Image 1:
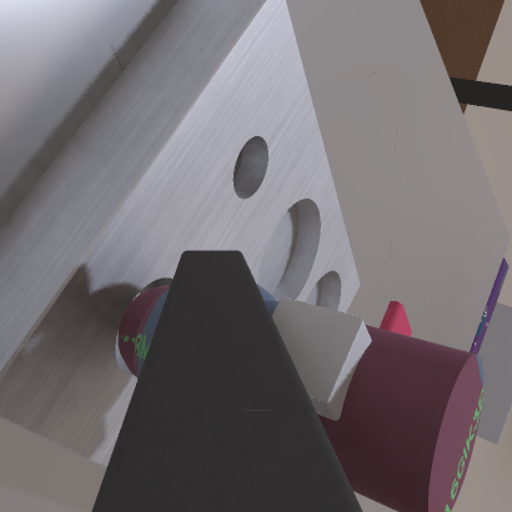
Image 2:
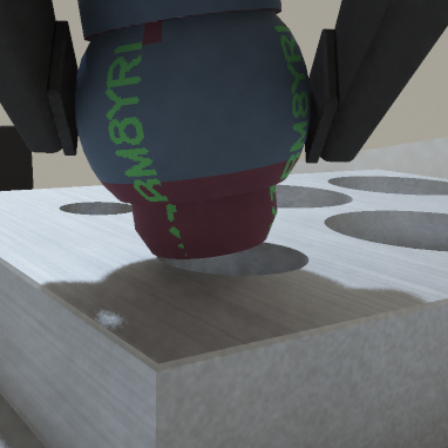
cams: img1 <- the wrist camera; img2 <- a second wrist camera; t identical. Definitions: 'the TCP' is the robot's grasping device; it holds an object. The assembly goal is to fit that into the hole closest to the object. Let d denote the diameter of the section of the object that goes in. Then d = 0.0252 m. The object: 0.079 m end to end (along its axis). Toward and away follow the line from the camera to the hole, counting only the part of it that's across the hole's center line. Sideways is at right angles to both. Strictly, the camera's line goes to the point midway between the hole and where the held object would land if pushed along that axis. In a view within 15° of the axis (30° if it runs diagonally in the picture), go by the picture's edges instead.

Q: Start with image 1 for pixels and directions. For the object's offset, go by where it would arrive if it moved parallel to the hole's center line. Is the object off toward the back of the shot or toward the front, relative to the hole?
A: Toward the front
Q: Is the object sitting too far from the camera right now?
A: No
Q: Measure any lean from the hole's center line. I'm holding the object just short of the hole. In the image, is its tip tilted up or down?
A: Down
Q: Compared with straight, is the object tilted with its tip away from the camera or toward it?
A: It's tilted with its tip away from the camera.
